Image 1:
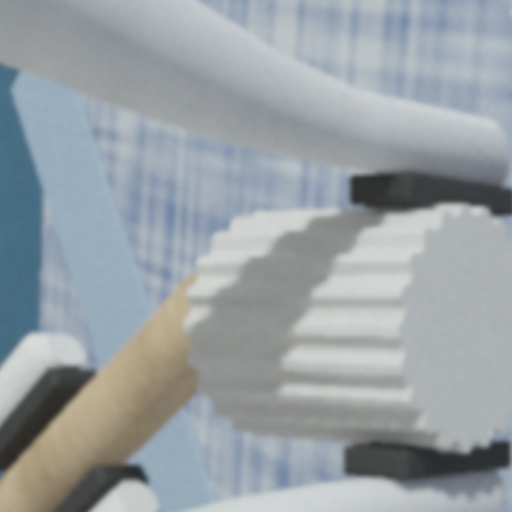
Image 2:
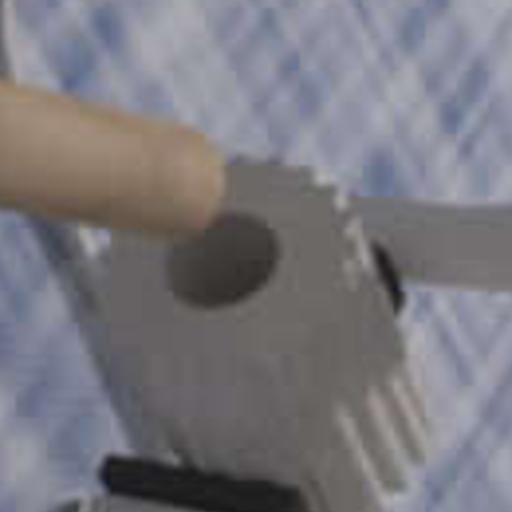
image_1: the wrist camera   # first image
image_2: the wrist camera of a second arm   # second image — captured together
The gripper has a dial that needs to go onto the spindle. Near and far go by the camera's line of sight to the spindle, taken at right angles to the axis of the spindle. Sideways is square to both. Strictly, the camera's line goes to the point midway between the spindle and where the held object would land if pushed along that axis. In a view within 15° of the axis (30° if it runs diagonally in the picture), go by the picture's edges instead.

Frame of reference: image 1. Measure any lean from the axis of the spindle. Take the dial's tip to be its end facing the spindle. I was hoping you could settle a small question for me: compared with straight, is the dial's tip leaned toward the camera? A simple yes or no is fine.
No

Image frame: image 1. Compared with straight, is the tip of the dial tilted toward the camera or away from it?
The tip is tilted 9° away from the camera.

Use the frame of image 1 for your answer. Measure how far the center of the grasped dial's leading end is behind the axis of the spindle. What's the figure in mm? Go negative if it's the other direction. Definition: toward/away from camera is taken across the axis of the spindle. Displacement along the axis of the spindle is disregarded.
-2.5

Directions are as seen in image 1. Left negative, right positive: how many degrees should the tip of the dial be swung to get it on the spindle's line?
32°

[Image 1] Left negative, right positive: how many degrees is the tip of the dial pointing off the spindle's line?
-32°

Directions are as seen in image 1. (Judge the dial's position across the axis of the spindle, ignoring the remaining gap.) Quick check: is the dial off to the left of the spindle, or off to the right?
It's off to the right.

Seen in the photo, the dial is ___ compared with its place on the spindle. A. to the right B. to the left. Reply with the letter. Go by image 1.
A
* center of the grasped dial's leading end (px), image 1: x=262, y=324
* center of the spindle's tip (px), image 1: x=216, y=311
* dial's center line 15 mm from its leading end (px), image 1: x=420, y=327
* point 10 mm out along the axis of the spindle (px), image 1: x=281, y=244
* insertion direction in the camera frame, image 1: [-0.58, 0.52, 0.63]
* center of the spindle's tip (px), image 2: x=175, y=184
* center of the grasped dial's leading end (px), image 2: x=220, y=259
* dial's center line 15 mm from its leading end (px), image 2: x=287, y=394
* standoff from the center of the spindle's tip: 4.9 mm
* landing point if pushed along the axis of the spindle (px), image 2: x=173, y=250
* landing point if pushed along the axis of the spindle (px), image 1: x=230, y=355

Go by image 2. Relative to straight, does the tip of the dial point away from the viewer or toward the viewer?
toward

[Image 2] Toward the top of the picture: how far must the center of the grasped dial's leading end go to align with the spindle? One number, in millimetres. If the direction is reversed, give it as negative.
4.0

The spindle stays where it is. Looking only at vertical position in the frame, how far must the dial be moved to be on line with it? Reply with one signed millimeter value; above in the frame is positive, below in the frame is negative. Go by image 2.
+4.0 mm
